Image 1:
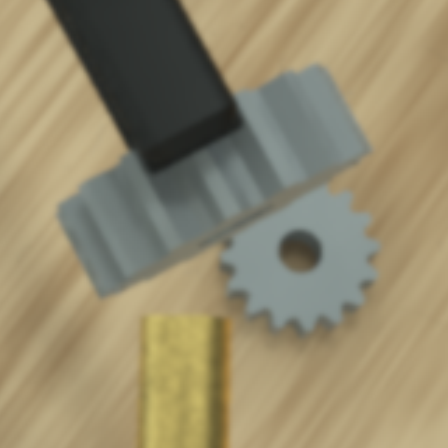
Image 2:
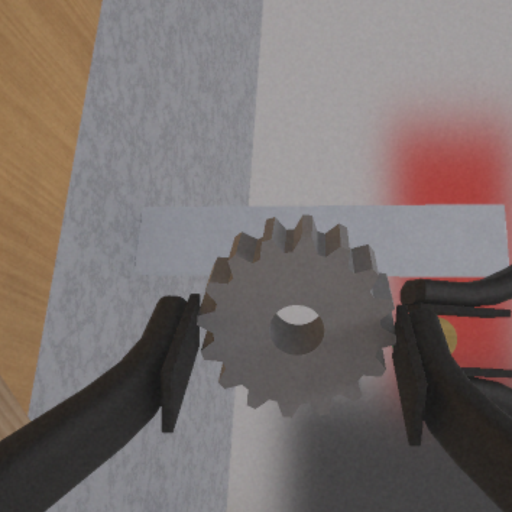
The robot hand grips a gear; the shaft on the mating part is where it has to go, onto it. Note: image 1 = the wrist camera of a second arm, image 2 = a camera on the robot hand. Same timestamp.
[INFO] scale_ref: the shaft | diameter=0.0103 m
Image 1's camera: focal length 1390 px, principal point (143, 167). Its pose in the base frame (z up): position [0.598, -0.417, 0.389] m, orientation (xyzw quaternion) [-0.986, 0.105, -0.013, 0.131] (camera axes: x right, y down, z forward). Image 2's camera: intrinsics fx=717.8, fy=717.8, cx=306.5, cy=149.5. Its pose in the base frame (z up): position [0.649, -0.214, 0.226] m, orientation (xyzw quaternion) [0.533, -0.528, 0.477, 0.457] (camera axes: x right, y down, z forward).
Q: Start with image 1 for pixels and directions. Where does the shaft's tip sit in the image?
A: (186, 318)

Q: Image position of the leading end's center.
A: (236, 225)

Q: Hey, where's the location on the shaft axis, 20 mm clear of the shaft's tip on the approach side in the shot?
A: (191, 144)

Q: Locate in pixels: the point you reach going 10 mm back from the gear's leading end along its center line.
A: (201, 162)

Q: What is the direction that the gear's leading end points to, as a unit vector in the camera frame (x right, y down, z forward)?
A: [0.47, 0.87, -0.13]

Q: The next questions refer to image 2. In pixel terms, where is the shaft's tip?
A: (436, 338)

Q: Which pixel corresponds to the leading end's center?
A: (298, 301)

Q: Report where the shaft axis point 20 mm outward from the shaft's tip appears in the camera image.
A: (446, 336)

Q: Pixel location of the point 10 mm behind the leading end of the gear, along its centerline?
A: (297, 322)

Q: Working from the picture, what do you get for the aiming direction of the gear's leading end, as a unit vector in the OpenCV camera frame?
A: [0.01, -0.25, 0.97]

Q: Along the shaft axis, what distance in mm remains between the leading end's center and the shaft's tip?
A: 15.9 mm

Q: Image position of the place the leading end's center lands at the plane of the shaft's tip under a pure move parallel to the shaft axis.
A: (302, 305)

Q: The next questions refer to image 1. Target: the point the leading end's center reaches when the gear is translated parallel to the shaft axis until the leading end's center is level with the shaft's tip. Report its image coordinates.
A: (234, 341)

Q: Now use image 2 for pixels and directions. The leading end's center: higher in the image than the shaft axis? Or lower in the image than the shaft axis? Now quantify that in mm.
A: 8.0 mm higher

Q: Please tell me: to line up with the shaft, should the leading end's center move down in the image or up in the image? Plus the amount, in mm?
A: 8.0 mm down

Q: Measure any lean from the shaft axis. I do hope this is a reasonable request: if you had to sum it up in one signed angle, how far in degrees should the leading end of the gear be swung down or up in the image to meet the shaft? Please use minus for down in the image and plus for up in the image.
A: -30°

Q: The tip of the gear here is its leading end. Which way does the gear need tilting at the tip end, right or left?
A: Right
